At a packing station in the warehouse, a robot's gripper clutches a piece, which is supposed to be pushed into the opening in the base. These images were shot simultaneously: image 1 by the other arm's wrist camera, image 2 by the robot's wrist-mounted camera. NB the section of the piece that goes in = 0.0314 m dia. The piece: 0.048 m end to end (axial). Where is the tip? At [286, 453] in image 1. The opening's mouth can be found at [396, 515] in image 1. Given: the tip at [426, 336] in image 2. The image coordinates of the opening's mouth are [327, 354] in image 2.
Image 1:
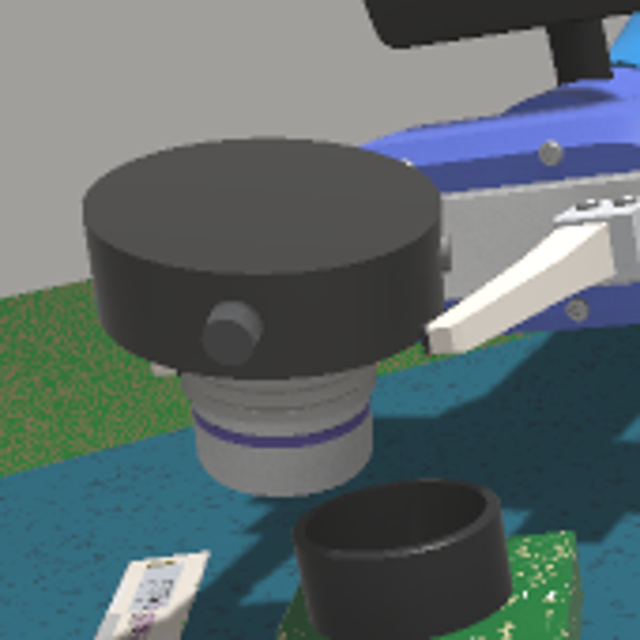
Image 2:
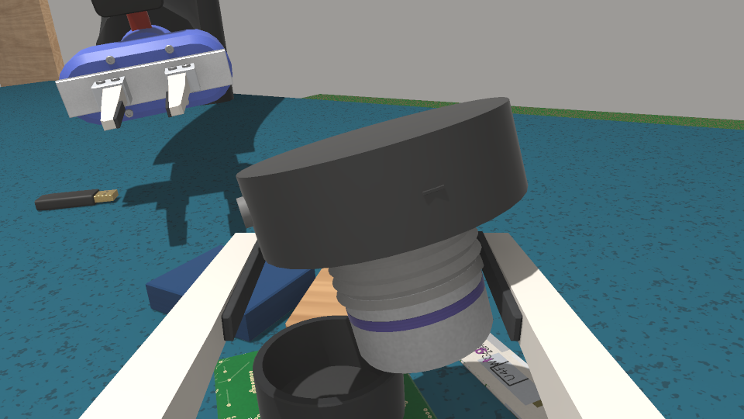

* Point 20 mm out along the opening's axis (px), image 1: [376, 406]
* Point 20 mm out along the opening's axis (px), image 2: [320, 283]
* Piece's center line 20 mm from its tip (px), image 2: [404, 256]
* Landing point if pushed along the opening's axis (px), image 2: [427, 367]
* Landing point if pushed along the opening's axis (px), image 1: [295, 497]

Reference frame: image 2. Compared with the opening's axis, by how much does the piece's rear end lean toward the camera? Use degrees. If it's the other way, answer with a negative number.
-8

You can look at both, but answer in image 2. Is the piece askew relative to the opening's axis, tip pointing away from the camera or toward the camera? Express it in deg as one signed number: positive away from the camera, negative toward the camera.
-8

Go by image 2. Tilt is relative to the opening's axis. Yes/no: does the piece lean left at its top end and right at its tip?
yes

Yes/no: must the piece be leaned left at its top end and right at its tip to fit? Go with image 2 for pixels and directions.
no

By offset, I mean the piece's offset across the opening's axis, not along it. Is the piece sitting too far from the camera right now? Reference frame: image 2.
No

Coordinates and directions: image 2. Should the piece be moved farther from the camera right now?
Yes
